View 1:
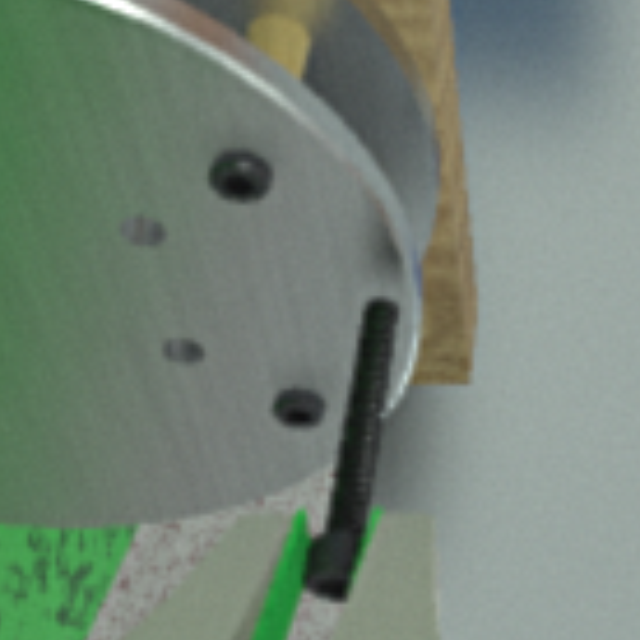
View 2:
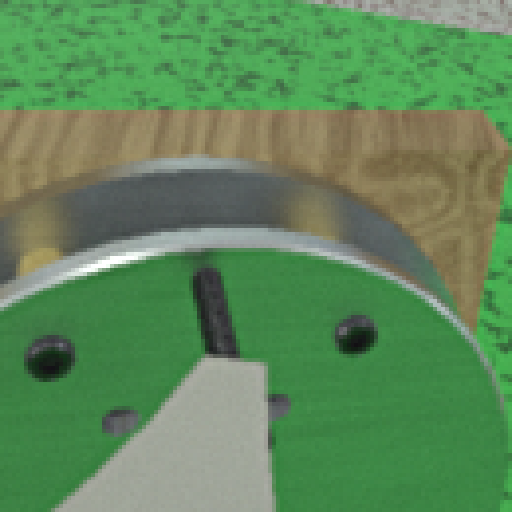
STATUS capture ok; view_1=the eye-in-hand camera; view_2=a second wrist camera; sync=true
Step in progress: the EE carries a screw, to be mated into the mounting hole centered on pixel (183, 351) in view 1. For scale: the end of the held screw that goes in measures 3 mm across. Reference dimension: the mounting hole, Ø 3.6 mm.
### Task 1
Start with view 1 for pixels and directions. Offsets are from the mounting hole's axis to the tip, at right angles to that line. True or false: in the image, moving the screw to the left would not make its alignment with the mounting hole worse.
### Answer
True
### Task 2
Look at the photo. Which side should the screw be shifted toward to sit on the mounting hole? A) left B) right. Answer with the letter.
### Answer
A
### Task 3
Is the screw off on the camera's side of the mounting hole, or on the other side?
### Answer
the camera's side
